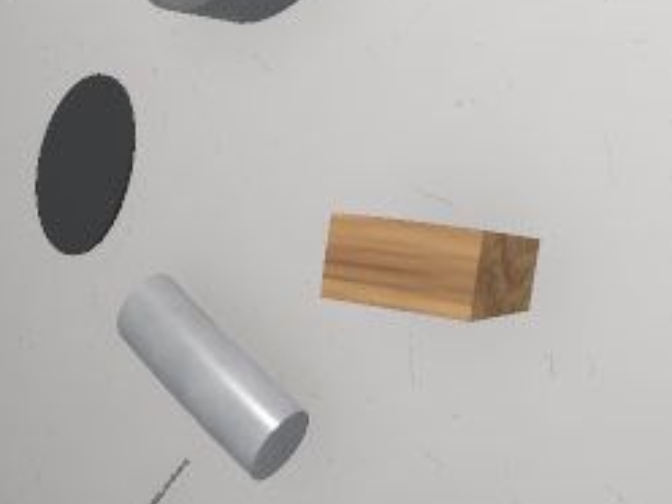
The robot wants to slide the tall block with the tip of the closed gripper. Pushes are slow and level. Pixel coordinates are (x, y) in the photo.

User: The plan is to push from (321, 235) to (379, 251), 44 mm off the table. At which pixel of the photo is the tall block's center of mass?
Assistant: (436, 264)

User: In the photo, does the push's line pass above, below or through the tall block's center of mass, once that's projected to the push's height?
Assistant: Through it

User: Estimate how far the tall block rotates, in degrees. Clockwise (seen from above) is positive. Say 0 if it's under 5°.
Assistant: 0
